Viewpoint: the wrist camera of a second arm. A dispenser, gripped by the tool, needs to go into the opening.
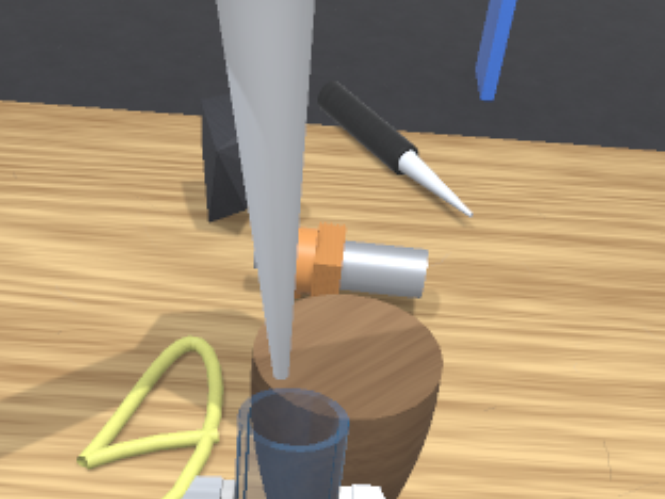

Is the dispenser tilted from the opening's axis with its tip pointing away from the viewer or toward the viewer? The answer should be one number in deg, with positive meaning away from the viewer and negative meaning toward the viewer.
+8
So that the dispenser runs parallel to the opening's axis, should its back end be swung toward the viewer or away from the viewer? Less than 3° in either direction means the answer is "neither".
away
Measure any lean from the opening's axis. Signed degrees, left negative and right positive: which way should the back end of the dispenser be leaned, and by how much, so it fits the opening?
+5°
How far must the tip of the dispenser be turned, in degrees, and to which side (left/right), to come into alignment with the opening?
5 degrees, left
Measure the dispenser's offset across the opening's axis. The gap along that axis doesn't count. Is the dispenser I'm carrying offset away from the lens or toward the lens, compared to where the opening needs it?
It's offset away from the lens.
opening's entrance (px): (293, 418)
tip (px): (281, 374)
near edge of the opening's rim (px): (291, 445)
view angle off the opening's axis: 56°
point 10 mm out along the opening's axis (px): (299, 355)
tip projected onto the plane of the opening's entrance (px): (278, 409)
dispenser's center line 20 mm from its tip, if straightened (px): (292, 235)
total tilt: 10°
